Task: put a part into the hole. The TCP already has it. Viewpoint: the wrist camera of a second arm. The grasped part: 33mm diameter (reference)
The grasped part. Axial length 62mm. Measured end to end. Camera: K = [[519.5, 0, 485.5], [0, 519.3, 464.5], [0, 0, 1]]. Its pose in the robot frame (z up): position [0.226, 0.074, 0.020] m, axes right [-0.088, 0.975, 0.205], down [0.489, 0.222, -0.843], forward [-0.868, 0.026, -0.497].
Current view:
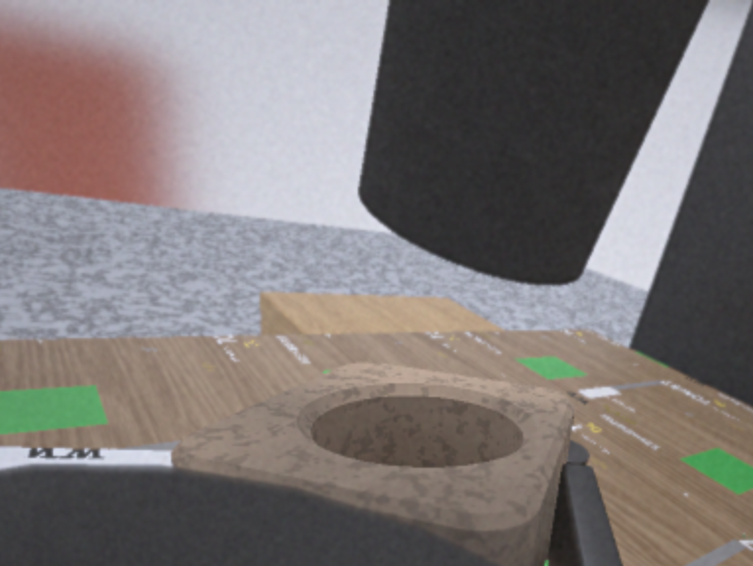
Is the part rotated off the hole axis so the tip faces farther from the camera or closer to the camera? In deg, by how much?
16° farther

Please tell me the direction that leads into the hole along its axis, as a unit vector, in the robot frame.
[0.08, 0.13, -0.99]

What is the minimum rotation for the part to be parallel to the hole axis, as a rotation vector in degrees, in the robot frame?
[16, -14, -1]

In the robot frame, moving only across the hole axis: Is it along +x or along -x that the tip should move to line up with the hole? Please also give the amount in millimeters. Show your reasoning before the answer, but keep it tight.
Move right ≈ -7.1 mm, along [-0.14, 0.98, 0.12]
Move farther from the camera ≈ 2.8 mm, along [-0.99, -0.13, -0.10]
x: -7.1 × -0.14 + 2.8 × -0.99 = -1.8 mm
Final answer: 1.8 mm -x

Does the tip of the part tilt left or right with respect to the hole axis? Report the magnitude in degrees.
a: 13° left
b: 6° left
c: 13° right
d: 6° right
a

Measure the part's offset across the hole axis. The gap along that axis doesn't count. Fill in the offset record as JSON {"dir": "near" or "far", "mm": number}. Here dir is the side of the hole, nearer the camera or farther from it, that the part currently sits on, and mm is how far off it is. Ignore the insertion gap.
{"dir": "near", "mm": 2.8}

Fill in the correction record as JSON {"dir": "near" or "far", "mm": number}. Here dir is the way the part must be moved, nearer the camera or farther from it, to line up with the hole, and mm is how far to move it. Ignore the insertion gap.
{"dir": "far", "mm": 2.8}

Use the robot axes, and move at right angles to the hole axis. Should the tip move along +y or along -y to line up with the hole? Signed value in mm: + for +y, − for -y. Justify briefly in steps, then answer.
Move right ≈ -7.1 mm, along [-0.14, 0.98, 0.12]
Move farther from the camera ≈ 2.8 mm, along [-0.99, -0.13, -0.10]
y: -7.1 × 0.98 + 2.8 × -0.13 = -7.3 mm
Final answer: -7.3
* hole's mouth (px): (420, 417)
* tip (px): (475, 229)
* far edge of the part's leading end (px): (479, 199)
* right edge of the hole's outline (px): (523, 422)
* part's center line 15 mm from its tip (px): (512, 109)
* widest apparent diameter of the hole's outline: 214 px
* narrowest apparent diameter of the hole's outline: 75 px
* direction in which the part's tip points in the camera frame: [-0.32, 0.72, 0.62]
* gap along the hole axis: 29.6 mm
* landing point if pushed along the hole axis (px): (462, 425)
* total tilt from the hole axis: 21°
